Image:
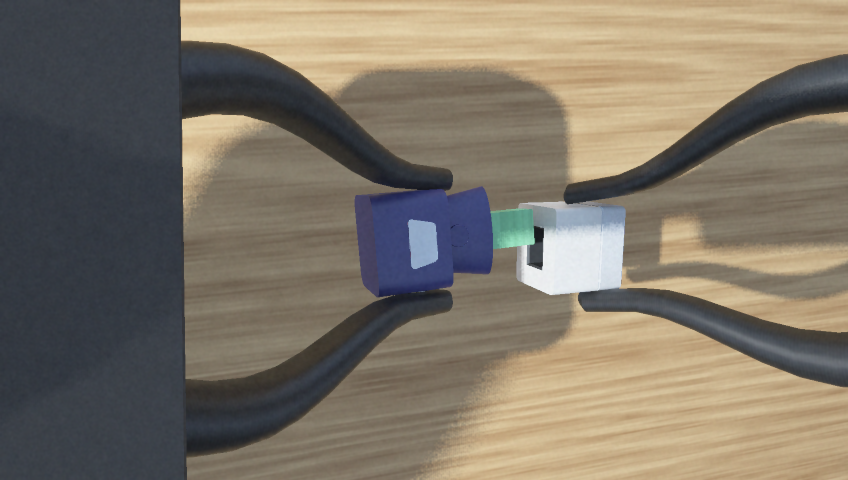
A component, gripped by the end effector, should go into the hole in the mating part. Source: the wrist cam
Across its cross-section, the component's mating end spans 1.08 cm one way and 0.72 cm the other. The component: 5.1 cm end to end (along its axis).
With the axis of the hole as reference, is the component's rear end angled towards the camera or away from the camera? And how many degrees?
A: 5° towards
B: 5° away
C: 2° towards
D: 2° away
D

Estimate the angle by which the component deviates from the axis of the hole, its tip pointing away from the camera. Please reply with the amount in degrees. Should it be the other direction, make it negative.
-2

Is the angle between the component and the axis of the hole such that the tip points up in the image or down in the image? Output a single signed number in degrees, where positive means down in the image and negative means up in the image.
-3

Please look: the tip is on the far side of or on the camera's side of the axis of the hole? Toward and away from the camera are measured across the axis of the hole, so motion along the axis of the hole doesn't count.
Camera's side

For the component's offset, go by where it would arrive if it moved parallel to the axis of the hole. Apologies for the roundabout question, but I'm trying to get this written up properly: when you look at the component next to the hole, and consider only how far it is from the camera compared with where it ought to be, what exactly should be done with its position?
Move it farther from the camera
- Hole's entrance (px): [535, 247]
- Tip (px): [528, 225]
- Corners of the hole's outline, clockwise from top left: [528, 226], [542, 229], [541, 268], [527, 263]
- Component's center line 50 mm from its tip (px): [370, 243]
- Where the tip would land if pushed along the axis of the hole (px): [536, 225]
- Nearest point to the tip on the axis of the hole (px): [526, 247]
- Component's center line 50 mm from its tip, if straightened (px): [371, 233]
